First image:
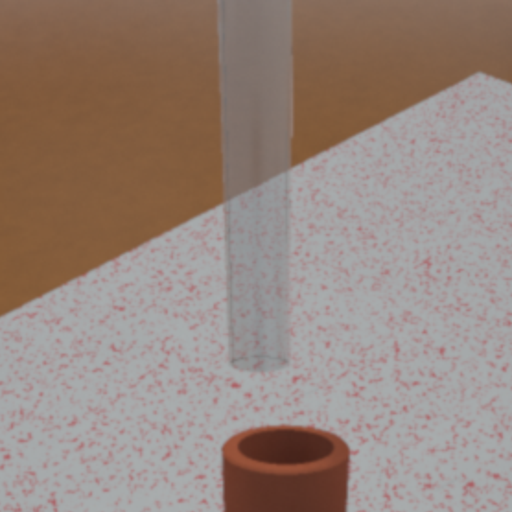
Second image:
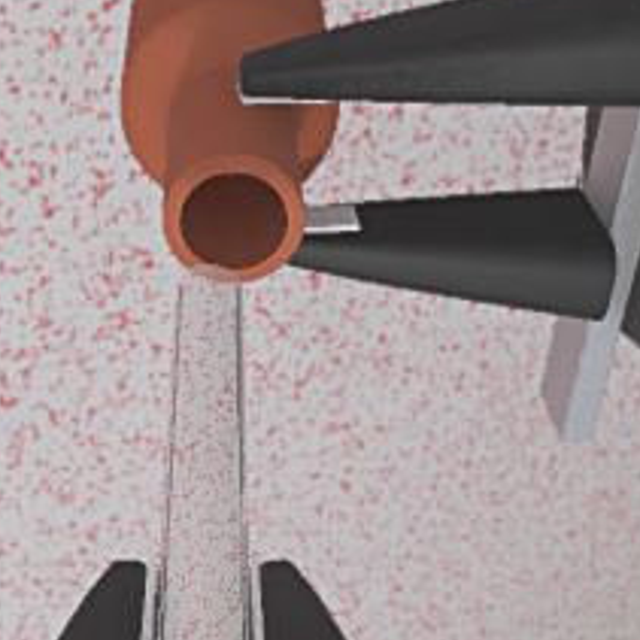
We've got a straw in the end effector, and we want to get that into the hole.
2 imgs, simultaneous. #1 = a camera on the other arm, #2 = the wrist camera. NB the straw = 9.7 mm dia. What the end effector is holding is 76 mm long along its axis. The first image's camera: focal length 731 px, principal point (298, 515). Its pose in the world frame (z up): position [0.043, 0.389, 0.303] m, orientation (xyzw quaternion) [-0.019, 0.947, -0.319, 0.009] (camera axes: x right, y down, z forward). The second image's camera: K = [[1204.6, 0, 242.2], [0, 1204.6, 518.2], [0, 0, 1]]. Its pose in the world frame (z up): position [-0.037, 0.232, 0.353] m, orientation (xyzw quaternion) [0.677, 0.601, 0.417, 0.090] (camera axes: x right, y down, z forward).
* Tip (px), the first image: (259, 363)
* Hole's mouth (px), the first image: (285, 446)
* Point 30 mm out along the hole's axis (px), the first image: (286, 250)
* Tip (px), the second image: (209, 294)
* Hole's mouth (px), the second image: (233, 222)
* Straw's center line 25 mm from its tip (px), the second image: (207, 402)
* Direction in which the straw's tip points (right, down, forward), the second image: [-0.01, -0.68, 0.74]
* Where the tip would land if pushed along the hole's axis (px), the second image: (208, 248)
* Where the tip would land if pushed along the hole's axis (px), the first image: (260, 437)

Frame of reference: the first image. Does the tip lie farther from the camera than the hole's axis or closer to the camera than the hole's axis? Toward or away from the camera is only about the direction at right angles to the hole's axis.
Farther

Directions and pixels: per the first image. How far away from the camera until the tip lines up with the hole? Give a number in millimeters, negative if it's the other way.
-4

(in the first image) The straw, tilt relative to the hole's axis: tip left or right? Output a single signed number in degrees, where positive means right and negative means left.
0

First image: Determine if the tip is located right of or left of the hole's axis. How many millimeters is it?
4 mm left

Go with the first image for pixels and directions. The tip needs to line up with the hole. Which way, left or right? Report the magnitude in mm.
4 mm right

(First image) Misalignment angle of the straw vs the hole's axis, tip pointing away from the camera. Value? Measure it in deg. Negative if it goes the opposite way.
-1

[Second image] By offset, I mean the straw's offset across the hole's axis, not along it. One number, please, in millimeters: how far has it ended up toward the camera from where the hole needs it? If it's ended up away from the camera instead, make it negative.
-4 mm

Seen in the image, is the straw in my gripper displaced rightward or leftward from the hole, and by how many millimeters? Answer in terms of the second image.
Leftward, 4 mm
